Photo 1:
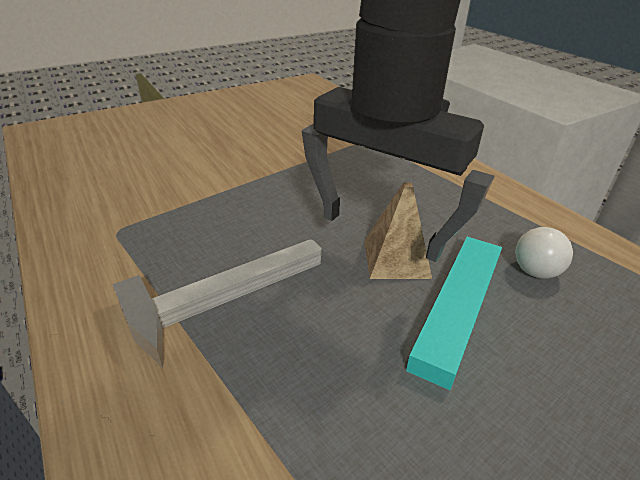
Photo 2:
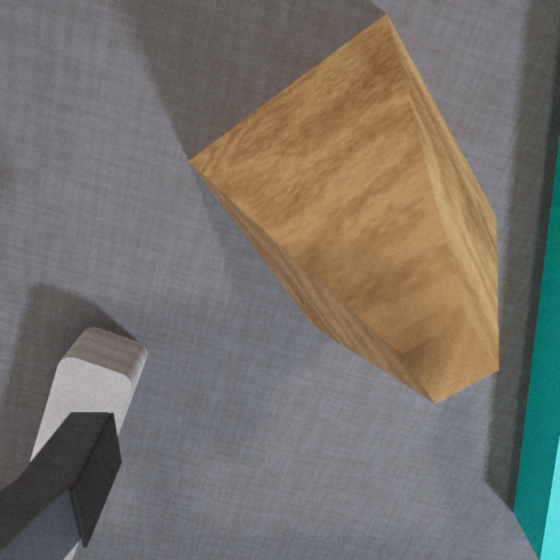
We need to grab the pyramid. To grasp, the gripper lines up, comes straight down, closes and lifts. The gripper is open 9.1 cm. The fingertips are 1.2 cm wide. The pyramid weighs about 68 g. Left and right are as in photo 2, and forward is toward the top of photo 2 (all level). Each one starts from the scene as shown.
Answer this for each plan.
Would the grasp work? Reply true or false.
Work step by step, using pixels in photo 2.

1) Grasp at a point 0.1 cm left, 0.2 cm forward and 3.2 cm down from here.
Open fingertips: [152, 345] and [507, 344]
Their height above the table: 1.9 cm
Way in: clear.
The fingers overlap it by 0.6 cm from their tips.
They meet a corner or a slope.
That's too steep for friction to hold.
Answer: false

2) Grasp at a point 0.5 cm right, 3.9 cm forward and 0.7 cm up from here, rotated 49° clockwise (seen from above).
Open fingertips: [191, 13] and [550, 441]
Their height above the table: 5.8 cm
Way in: clear.
The fingers overlap it by 2.7 cm from their tips.
Width at the pads: 2.4 cm
Once gripped, the pads press on it about 20° from head-on.
Weight: about 68 g
Center of mass: [359, 212], 0.2 cm horizontally from the middle of where it's gripped
The pads can hold that.
Answer: true

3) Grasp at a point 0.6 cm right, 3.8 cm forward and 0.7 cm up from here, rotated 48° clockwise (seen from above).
Open fingertips: [193, 29] and [558, 444]
Their height above the table: 5.8 cm
Way in: clear.
The fingers overlap it by 2.7 cm from their tips.
Width at the pads: 2.5 cm
Once gripped, the pads press on it about 20° from head-on.
Weight: about 68 g
Center of mass: [359, 212], 0.1 cm horizontally from the middle of where it's gripped
The pads can hold that.
Answer: true
